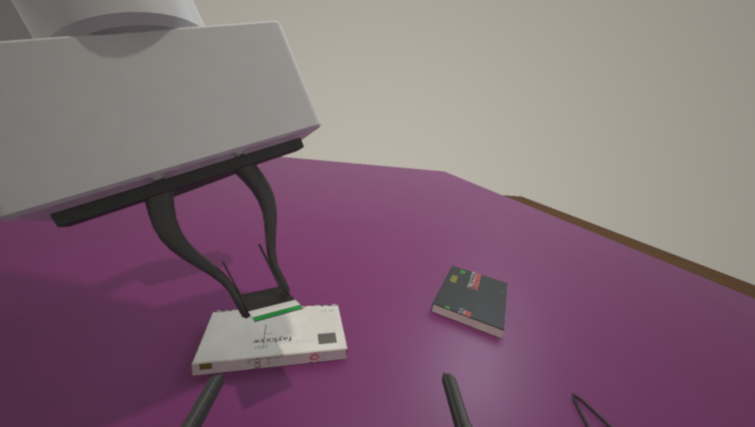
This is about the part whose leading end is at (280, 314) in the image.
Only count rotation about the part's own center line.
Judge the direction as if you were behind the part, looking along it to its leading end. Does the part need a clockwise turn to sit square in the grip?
yes
